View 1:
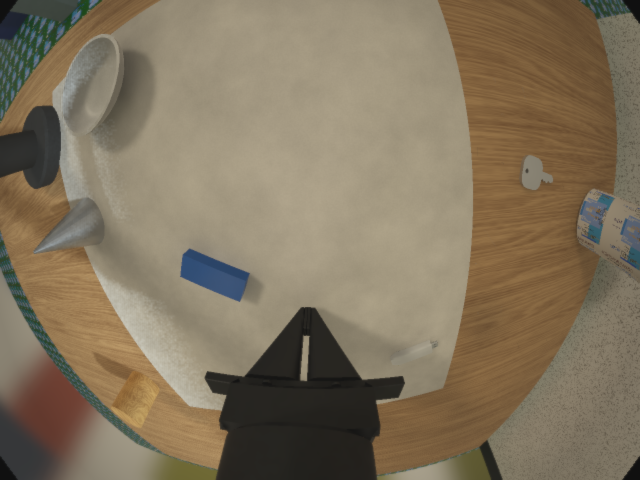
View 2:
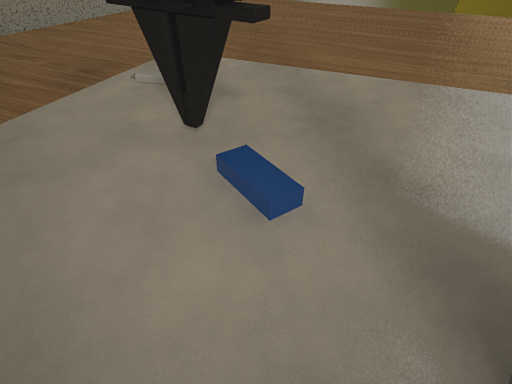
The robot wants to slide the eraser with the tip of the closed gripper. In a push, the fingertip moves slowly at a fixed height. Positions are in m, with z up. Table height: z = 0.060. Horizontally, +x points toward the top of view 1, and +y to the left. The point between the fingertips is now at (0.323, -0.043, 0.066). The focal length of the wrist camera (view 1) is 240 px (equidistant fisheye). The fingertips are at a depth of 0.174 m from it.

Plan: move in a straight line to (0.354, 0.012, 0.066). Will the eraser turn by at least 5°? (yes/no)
yes

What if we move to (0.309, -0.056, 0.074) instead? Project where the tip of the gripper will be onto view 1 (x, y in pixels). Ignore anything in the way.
(326, 331)

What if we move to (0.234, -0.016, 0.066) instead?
(283, 377)

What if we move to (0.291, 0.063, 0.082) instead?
(187, 342)
